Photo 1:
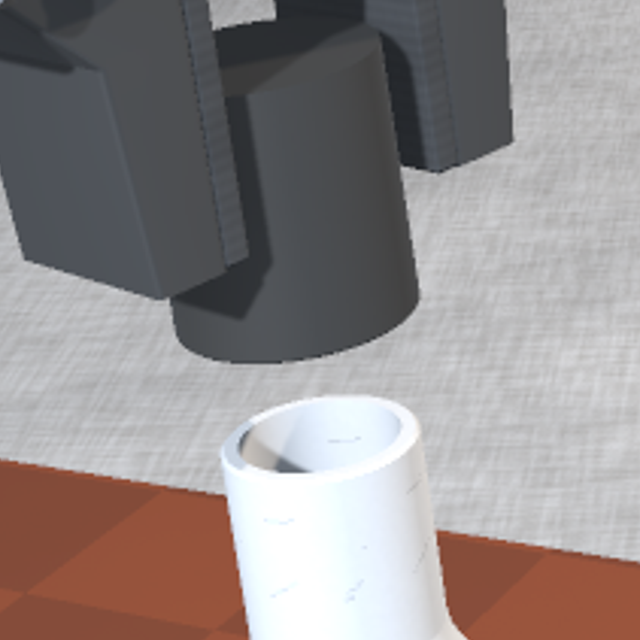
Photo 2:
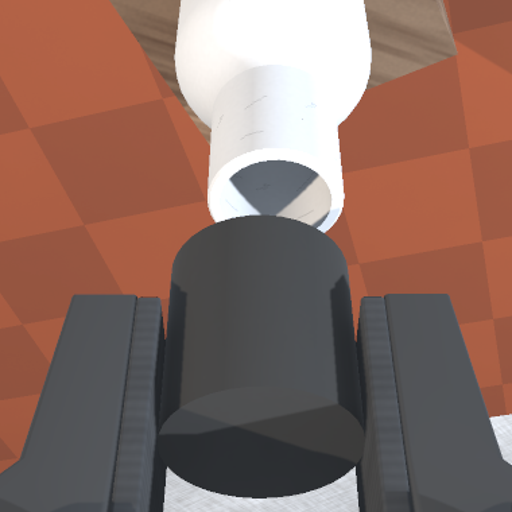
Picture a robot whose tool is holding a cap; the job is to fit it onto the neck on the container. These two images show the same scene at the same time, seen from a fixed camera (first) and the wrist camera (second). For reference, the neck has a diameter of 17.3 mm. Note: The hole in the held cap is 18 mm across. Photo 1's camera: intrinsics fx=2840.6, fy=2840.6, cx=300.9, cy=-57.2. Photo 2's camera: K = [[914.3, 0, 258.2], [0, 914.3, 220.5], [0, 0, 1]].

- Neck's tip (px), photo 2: (275, 202)
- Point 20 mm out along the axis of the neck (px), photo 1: (285, 218)
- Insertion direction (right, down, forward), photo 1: [0.14, 0.96, 0.25]
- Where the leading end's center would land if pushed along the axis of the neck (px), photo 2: (259, 219)
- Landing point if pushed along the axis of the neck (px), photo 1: (314, 419)

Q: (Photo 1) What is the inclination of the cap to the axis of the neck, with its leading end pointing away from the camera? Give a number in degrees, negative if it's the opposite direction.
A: 0
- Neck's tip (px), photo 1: (319, 436)

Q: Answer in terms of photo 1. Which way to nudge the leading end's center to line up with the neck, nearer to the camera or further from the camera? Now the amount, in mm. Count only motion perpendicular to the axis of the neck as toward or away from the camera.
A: 4 mm nearer

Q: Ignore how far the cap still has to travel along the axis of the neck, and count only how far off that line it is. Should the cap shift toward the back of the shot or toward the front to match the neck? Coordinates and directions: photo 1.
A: Toward the front
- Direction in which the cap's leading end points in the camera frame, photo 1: [0.15, 0.96, 0.24]

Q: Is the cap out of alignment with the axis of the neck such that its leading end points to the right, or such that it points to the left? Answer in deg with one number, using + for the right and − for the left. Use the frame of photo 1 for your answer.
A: 1

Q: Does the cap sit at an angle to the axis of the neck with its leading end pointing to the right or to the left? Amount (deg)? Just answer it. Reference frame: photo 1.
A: 1 deg right
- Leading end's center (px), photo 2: (259, 276)
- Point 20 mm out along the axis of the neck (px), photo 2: (278, 326)
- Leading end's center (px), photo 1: (298, 314)
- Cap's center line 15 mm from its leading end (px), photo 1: (270, 150)
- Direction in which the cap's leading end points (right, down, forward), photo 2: [-0.01, -0.70, 0.71]
